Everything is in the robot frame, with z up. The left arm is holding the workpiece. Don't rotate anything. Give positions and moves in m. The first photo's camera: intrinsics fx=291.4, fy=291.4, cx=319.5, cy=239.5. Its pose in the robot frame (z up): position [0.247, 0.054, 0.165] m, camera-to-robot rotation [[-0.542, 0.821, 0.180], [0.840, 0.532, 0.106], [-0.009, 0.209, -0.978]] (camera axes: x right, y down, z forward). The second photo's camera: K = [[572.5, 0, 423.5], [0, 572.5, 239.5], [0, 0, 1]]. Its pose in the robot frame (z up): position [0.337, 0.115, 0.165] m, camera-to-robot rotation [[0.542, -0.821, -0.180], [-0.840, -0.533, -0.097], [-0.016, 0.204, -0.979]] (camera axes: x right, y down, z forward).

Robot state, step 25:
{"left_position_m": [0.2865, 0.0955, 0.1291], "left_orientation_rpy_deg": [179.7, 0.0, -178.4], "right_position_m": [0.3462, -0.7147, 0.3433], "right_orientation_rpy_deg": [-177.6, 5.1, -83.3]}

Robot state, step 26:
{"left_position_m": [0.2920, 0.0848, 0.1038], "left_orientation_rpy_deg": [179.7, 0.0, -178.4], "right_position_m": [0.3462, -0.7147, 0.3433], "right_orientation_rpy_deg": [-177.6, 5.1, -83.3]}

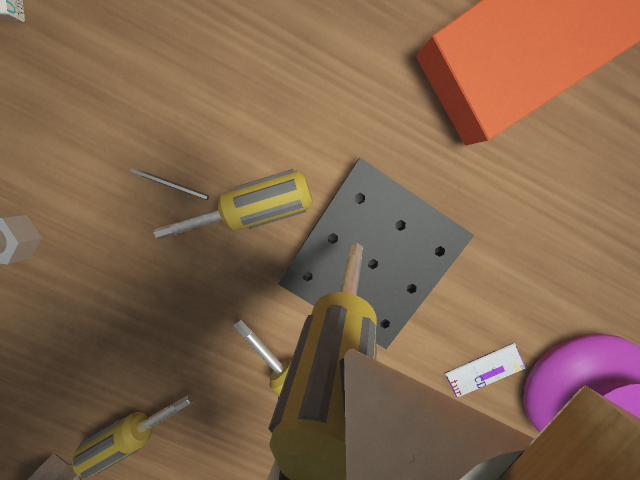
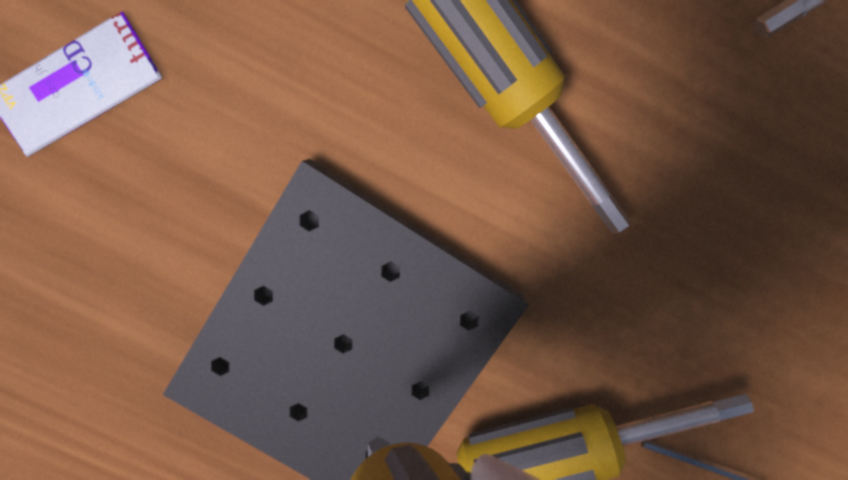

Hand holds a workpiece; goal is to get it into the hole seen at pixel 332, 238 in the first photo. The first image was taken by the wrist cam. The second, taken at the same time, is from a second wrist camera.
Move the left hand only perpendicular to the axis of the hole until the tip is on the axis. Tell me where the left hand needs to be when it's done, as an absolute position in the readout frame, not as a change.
[0.2985, 0.0773, 0.1038]
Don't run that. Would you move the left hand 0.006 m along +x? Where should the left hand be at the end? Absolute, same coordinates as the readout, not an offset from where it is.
[0.2980, 0.0848, 0.1038]
